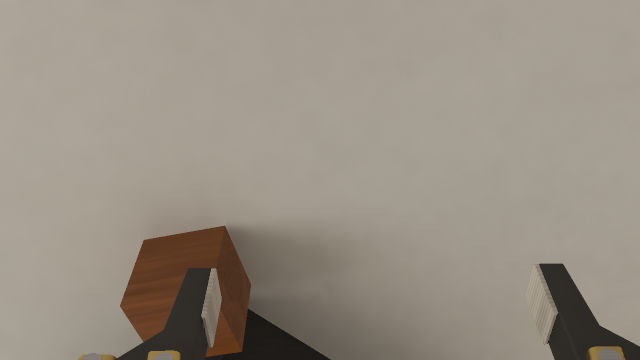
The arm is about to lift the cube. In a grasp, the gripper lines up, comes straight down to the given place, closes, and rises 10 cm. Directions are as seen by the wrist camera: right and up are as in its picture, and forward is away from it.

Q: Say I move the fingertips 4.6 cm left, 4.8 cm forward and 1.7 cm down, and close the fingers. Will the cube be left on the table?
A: No.

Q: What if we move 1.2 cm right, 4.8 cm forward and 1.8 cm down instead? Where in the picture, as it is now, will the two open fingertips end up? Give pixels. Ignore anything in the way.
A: (279, 312) and (514, 310)

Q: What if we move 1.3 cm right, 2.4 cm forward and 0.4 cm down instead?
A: (276, 283) and (544, 279)

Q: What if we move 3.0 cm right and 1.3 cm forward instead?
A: (333, 275) and (620, 272)

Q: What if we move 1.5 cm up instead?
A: (219, 226) and (529, 222)
